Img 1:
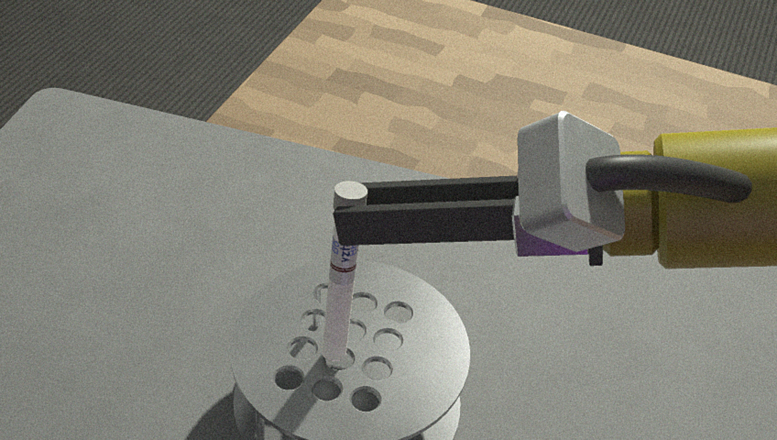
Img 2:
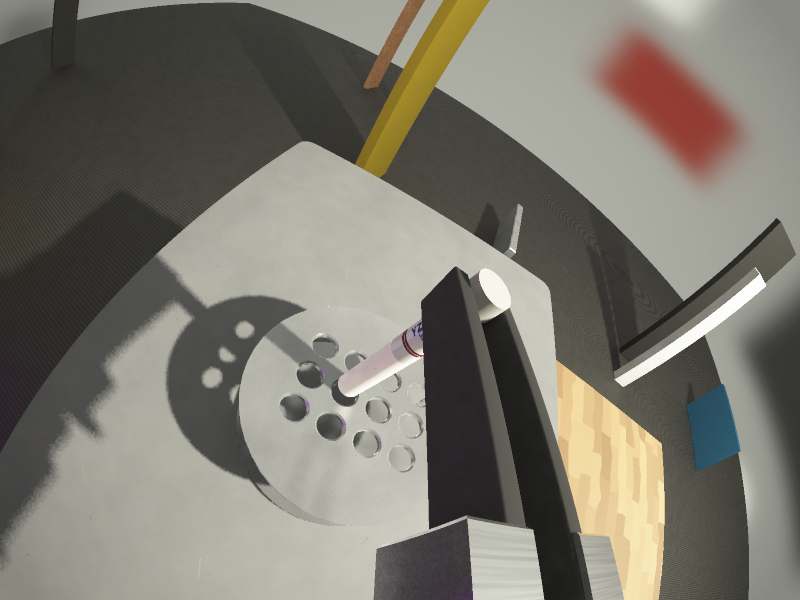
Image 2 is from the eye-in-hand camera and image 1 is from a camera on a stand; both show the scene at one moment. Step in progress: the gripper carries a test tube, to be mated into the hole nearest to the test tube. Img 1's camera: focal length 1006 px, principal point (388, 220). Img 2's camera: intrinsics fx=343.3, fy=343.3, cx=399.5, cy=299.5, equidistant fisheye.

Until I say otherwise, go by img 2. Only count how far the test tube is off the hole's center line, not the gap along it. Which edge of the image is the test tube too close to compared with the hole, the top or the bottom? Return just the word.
top
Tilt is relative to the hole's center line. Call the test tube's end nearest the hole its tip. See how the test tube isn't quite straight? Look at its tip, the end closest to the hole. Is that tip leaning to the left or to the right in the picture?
Left
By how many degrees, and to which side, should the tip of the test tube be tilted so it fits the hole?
9° to the right
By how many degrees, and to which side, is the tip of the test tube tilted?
9° to the left
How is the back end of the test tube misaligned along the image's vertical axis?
Tilted down
